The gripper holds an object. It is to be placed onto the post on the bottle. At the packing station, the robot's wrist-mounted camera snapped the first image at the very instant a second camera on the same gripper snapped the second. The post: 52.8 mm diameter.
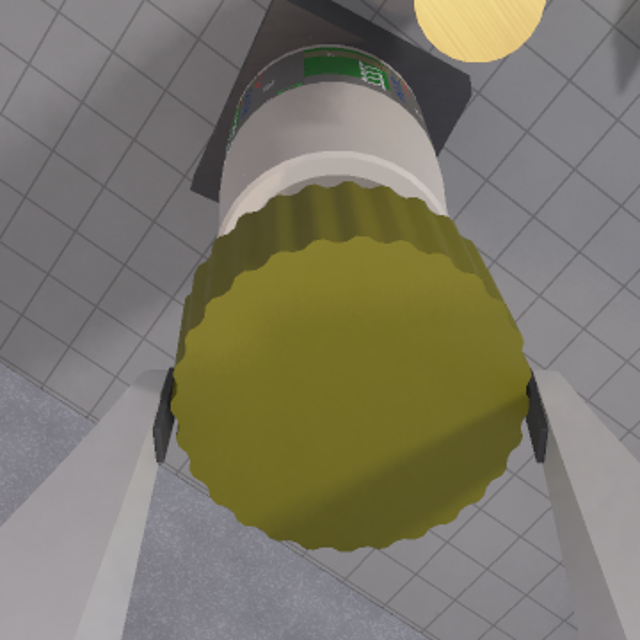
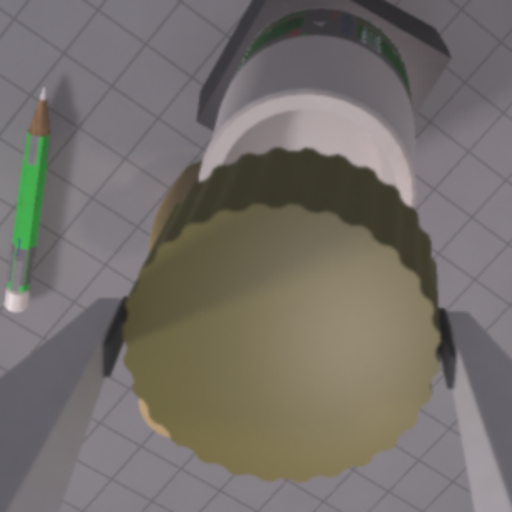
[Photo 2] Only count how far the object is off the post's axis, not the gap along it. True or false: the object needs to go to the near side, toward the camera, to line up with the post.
True
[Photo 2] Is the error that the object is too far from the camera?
Yes
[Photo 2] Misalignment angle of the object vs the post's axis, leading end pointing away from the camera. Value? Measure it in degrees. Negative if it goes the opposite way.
-2
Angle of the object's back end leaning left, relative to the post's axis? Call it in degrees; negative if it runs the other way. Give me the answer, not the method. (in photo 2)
2
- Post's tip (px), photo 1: (336, 271)
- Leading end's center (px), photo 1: (341, 335)
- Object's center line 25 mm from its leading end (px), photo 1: (352, 402)
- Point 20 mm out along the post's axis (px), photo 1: (339, 312)
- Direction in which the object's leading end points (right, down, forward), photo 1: [-0.08, -0.47, 0.88]
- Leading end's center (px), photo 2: (296, 277)
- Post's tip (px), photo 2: (307, 194)
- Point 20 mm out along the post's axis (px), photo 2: (302, 229)
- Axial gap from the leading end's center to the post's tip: 36.4 mm
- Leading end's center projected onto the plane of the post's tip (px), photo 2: (306, 208)
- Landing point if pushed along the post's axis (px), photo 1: (336, 256)
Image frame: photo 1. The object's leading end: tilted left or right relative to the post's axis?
Left
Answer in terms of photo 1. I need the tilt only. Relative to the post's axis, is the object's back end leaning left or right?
Right
